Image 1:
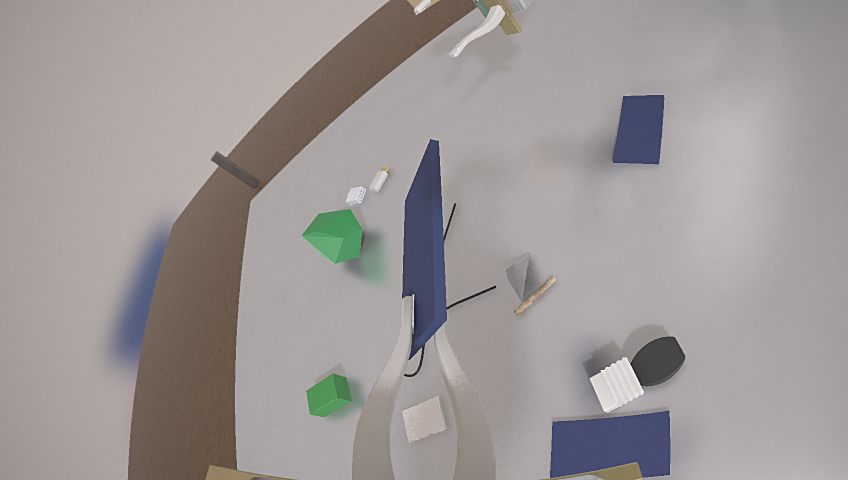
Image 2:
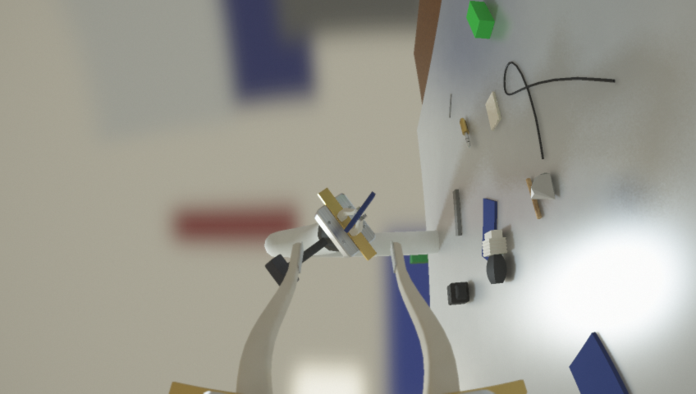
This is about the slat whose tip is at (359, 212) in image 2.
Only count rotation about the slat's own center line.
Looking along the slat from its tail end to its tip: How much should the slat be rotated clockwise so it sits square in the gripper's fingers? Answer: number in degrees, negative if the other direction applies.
-17
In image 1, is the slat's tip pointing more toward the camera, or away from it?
away
